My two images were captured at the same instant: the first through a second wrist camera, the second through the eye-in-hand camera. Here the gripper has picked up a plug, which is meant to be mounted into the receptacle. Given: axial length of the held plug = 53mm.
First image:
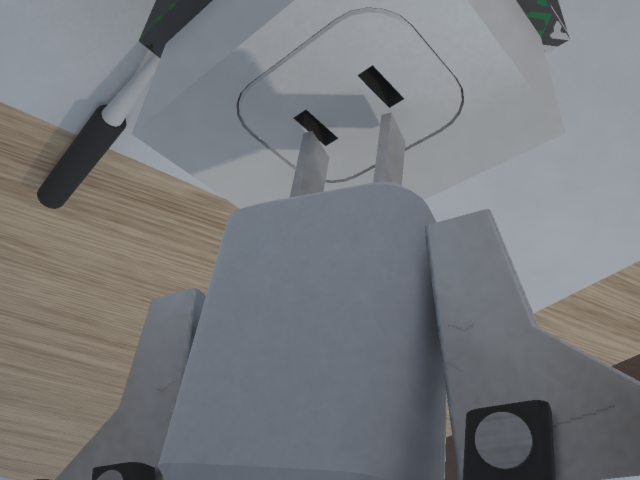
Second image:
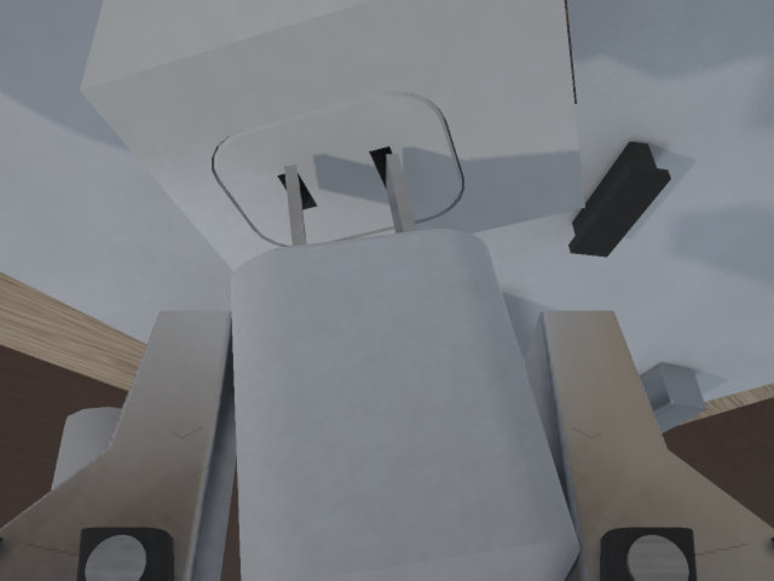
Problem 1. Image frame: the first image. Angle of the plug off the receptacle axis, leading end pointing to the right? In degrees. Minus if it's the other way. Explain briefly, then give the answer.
Leading end at [354, 135]
30 mm back along its center line: [327, 312]
If it were straight, that would be at [345, 307]
The difference has a component of 17.7 px to the left
At about 8.15 px/mm, that's 17.7 / 8.15 = 2.2 mm
Its tail end leans asin(2.2 / 30) = 4° that way, so its leading end points to the right
Answer: +4

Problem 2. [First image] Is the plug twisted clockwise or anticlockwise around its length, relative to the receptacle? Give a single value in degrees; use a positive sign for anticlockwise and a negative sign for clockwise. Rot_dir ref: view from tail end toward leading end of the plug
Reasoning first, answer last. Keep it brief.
Across its leading end, its midline runs from [312, 144] to [398, 125]
Matched to the receptacle, that would run from [320, 152] to [392, 116]
So it's rolled about 17° clockwise
Answer: -17

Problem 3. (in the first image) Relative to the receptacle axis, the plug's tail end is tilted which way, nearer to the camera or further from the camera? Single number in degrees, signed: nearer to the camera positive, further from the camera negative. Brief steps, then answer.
If it were straight, the plug would be seen about 43° from end-on
It's seen about 47° from end-on
Its tail end leans 47 - 43 = 4° further from the camera, so its leading end points nearer to the camera
Answer: -4

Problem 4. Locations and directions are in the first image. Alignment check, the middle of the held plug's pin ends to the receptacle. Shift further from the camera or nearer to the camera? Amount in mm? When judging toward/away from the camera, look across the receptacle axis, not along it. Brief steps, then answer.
The first image: leading end at [354, 135], receptacle at [347, 108]
The second image: leading end at [342, 175], receptacle at [342, 180]
Let g be the gap along the axis, d the offset away from the first image's camera, and s the offset to the right in the first image
s ≈ 1.3 mm
In the first image it looks 3.9 mm out along the axis: 0.65 g + 0.76 d - 0.01 s = 3.9
In the second image it looks -0.6 mm out along the axis: 0.73 g - 0.62 d - 0.28 s = -0.6
Solving: g = 2.3 mm, d = 3.1 mm
Answer: 3.1 mm nearer

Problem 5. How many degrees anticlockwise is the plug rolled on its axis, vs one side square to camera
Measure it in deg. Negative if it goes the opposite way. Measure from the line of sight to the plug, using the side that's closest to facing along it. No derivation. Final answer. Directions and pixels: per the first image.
+29
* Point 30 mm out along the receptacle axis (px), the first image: [336, 276]
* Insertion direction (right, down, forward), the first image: [0.07, -0.80, 0.60]
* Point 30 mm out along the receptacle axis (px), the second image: [349, 382]
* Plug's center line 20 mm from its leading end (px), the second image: [363, 303]
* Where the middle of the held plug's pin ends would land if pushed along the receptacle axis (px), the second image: [342, 162]
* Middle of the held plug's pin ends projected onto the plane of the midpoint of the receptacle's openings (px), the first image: [354, 124]
